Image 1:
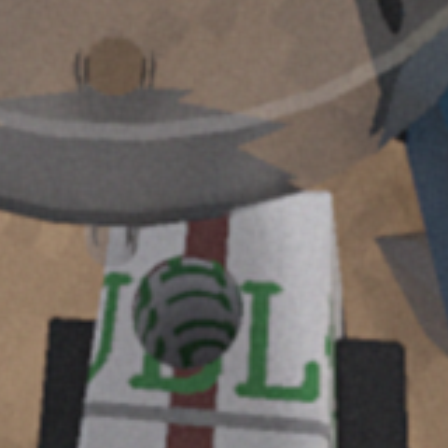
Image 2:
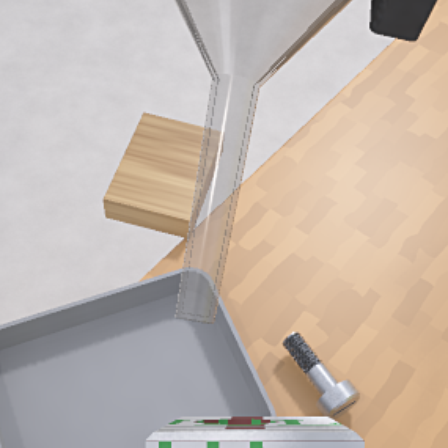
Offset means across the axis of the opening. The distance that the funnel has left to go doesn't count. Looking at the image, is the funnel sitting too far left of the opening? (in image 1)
Yes

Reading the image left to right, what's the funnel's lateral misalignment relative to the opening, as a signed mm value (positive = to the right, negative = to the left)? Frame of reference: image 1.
-5.7 mm

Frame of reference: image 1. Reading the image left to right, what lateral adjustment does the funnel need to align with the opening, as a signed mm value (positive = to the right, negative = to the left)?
+5.7 mm

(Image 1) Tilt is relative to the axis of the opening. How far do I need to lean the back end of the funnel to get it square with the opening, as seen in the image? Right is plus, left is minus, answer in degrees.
-7°

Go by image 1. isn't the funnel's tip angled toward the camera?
no

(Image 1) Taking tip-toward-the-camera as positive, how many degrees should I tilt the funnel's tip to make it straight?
9 degrees

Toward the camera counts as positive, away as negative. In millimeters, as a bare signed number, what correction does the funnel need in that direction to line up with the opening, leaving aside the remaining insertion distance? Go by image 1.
1.8
